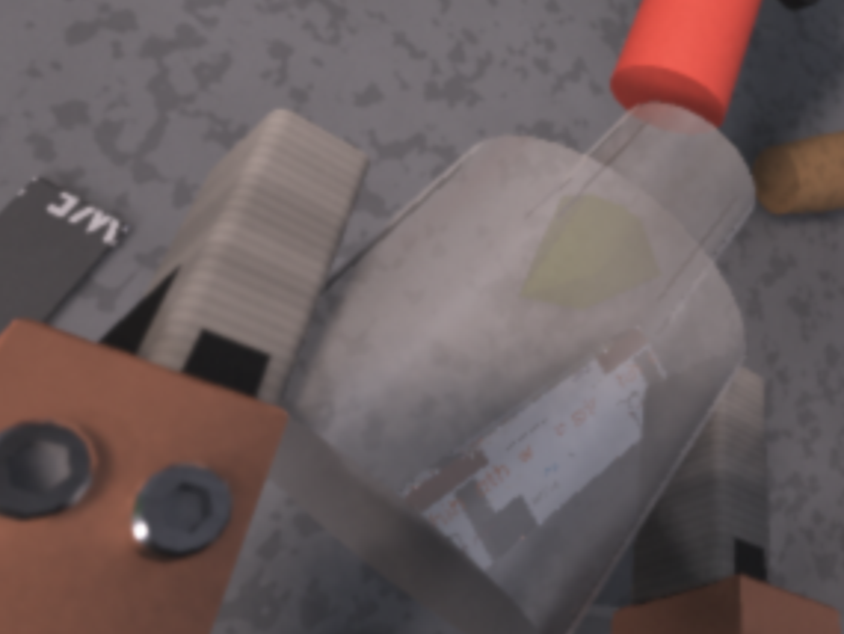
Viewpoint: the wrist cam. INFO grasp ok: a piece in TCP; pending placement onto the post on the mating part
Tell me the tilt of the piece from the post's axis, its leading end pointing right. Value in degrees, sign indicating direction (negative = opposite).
18
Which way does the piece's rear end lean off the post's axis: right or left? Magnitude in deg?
left, 18°
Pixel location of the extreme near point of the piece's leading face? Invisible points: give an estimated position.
(709, 120)
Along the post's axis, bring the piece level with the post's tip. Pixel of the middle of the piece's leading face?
(699, 126)
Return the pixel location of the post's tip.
(667, 101)
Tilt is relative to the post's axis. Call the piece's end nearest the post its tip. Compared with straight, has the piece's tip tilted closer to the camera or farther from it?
Farther from the camera.
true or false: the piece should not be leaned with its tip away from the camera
true
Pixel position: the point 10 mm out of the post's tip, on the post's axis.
(644, 166)
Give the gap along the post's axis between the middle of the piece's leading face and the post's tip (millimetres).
6.5 mm
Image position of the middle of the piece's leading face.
(686, 166)
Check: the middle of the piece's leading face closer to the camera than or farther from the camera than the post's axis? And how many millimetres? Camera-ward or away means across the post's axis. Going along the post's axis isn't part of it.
farther, 3.5 mm
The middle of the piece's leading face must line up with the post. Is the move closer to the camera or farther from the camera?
closer
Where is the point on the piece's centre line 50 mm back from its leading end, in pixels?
(413, 487)
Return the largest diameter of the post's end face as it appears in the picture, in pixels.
120 px
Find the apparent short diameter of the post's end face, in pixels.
59 px
